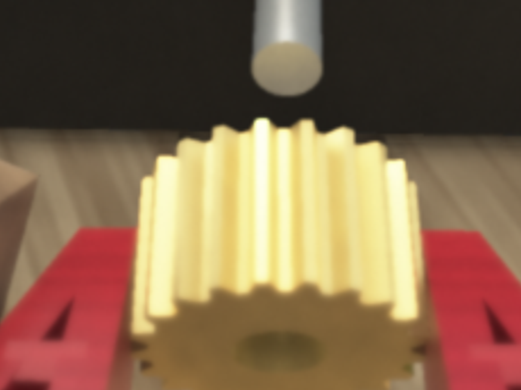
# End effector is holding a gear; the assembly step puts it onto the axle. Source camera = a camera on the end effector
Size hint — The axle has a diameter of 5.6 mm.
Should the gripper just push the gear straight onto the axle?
Not yet. Swing the gear's tail end 13° toward the camera, pivoting on its leading end. Move the gear 0.8 mm toward the camera. Then guide it straight on.

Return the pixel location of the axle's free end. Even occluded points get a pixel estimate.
(287, 68)

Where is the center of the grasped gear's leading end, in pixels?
(278, 200)

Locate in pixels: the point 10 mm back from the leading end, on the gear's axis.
(279, 329)

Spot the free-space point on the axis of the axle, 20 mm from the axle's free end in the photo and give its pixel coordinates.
(283, 254)

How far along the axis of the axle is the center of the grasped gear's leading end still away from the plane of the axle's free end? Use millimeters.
14.1 mm

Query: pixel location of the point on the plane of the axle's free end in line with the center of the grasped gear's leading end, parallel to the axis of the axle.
(281, 75)
